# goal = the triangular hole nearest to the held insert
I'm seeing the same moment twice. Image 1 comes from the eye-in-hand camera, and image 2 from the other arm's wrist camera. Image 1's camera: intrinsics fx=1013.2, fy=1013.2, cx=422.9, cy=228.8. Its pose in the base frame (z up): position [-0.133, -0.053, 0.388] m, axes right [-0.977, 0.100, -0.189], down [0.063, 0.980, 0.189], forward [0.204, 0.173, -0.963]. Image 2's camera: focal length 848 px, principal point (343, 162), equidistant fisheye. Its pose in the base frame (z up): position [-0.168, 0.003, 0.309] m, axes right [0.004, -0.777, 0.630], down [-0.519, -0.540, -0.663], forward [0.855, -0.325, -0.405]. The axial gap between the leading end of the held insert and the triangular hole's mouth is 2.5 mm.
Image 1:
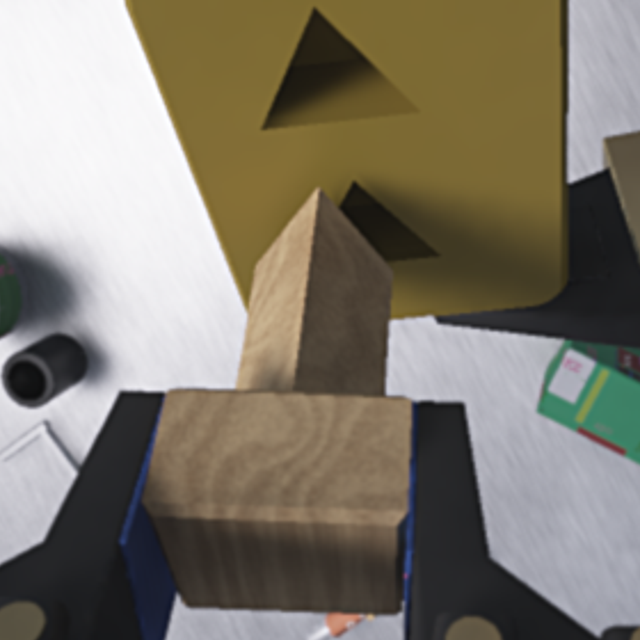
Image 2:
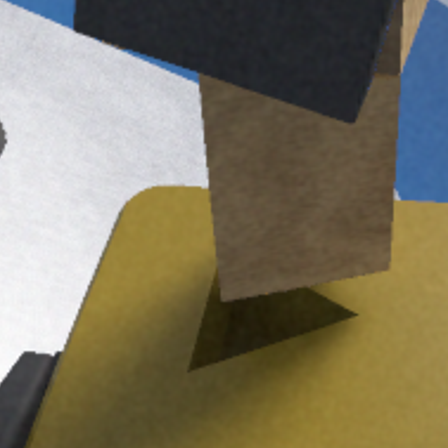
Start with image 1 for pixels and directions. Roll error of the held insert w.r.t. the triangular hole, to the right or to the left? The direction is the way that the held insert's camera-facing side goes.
Right
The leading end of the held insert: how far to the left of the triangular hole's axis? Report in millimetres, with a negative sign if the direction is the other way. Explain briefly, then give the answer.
Leading end at (323, 237), triangular hole at (366, 237)
Gap along the axis ≈ 2.5 mm
Pushed straight in, it lands at (323, 223)
Its miss has a component of 42.8 px to the left
Scale that way ≈ 7.27 px/mm
Offset = 42.8 / 7.27 = 5.9 mm
So: 5.9
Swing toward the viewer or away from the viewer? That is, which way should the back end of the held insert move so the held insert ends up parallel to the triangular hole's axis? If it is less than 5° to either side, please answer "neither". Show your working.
Leading end at (323, 237)
30 mm back along its center line: (299, 433)
If it were straight, that would be at (319, 432)
The difference has a component of 1.4 px away from the viewer
At about 4.46 px/mm, that's 1.4 / 4.46 = 0.3 mm
Its back end leans asin(0.3 / 30) = 1° that way, so its leading end points toward the viewer
So: neither
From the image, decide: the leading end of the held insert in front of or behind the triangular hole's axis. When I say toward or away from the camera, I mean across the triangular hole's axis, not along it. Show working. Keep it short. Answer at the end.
Image 1: leading end at (323, 237), triangular hole at (366, 237)
Image 2: leading end at (295, 260), triangular hole at (256, 307)
Let g be the gap along the axis, d the offset away from image 1's camera, and s the offset to the right in image 1
s ≈ -5.9 mm
In image 1 it looks -0.1 mm out along the axis: 0.75 g + 0.66 d + 0.02 s = -0.1
In image 2 it looks 4.9 mm across the axis (right is positive): -0.92 d - 0.4 s = 4.9
Solving: g = 2.5 mm, d = -2.8 mm
So: In front
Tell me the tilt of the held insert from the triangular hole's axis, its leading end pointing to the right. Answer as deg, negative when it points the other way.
4
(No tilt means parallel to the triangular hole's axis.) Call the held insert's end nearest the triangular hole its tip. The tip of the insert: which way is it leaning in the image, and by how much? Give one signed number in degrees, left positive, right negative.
-4°
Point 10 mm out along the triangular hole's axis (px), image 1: (367, 294)
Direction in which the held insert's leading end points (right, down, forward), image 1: [0.03, -0.75, 0.66]
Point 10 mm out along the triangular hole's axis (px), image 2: (249, 244)
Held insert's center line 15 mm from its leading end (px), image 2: (291, 152)
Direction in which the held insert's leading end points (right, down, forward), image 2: [-0.01, 0.82, 0.57]
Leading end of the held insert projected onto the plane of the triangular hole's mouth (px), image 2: (295, 275)
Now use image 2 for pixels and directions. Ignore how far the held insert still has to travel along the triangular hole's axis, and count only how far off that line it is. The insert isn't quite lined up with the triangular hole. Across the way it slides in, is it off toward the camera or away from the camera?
away
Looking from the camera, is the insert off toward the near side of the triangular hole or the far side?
Far side
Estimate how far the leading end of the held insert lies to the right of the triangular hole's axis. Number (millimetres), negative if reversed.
4.8
